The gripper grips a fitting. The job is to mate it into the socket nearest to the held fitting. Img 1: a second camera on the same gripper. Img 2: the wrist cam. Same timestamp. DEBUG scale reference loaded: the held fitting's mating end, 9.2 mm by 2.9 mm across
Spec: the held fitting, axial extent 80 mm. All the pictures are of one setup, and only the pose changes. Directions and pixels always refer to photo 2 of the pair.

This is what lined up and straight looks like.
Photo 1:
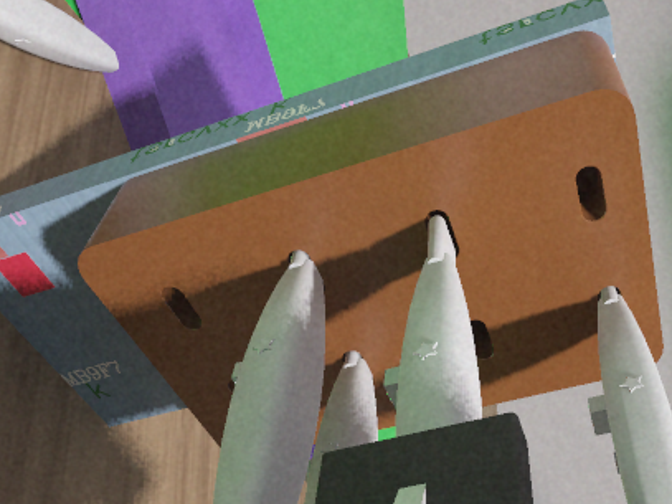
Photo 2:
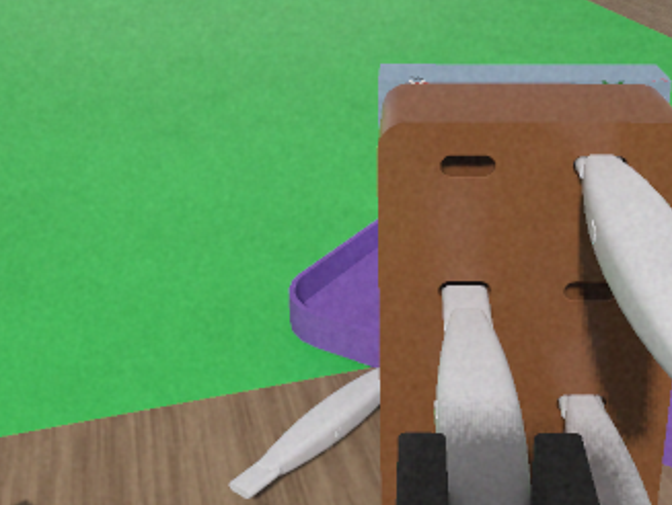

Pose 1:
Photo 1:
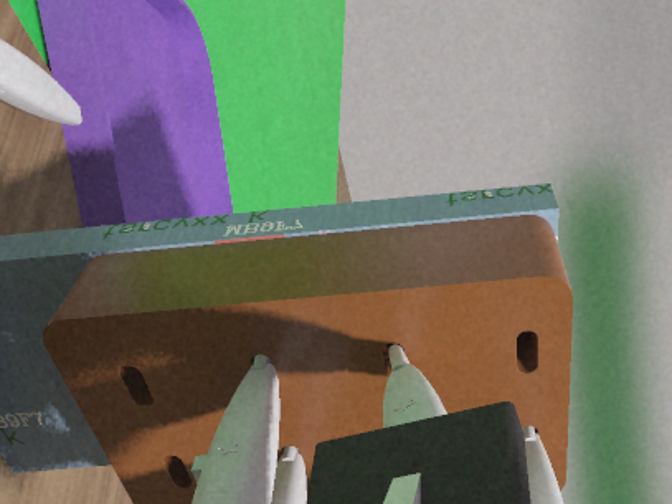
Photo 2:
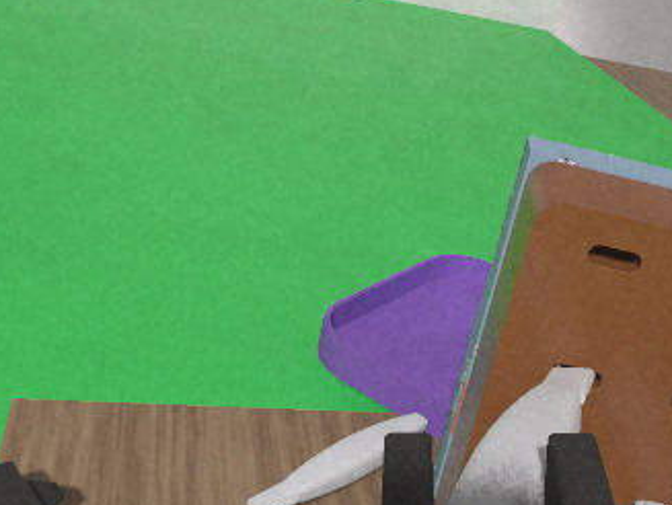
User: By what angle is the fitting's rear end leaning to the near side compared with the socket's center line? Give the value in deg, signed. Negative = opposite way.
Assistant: 16
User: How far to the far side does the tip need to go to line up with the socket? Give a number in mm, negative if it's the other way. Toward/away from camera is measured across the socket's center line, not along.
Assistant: 2
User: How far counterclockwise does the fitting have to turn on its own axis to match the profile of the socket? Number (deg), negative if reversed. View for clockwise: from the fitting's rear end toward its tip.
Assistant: -19
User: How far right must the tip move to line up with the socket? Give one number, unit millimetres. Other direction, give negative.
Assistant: 1
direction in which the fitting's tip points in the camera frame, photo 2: [0.33, -0.07, 0.94]

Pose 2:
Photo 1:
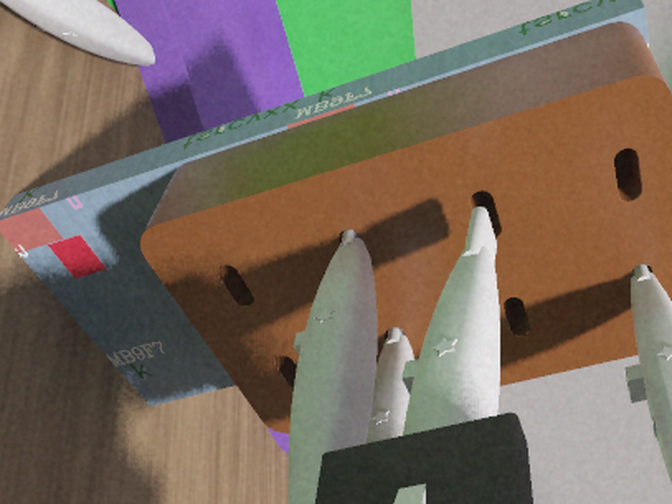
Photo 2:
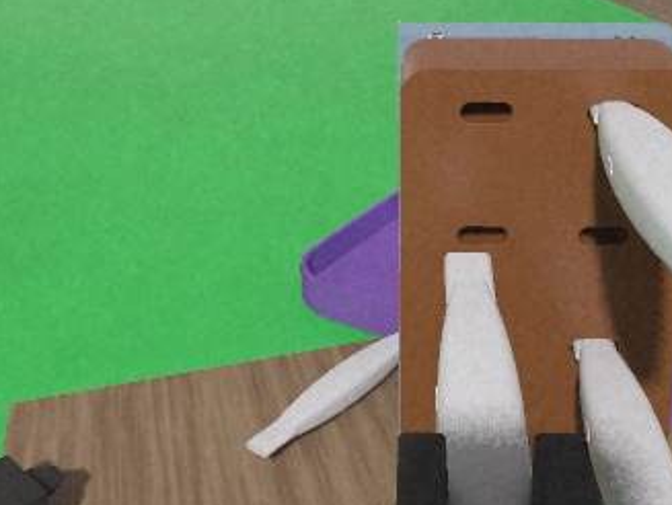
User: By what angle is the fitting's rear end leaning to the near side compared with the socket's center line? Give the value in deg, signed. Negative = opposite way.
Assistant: -7
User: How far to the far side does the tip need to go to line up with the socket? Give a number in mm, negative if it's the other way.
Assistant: 1
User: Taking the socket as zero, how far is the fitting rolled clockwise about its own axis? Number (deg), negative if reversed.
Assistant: 0
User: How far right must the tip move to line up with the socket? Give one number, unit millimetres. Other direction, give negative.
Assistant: 4
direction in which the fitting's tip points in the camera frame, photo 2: [0.00, -0.47, 0.88]

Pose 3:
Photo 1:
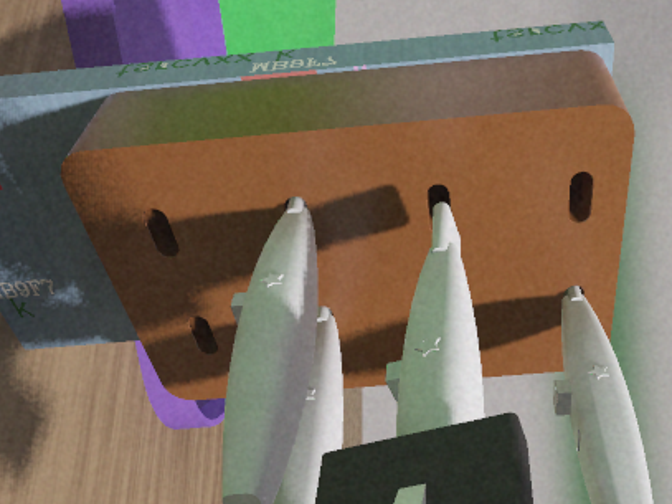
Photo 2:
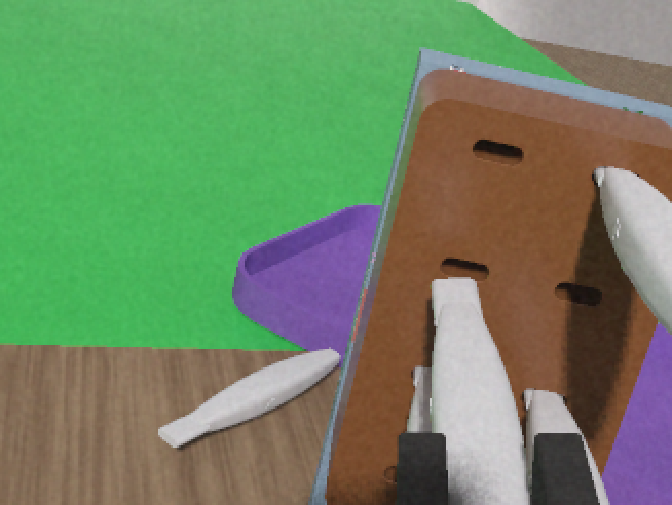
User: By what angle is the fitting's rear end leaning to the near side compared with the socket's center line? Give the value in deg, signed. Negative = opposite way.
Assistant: -4
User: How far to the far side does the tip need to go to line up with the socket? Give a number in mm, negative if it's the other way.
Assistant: 2
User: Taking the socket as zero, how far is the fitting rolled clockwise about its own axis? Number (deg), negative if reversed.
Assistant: -13
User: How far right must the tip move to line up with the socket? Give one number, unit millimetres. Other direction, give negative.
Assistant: 3
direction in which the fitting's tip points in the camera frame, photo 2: [-0.04, -0.37, 0.93]
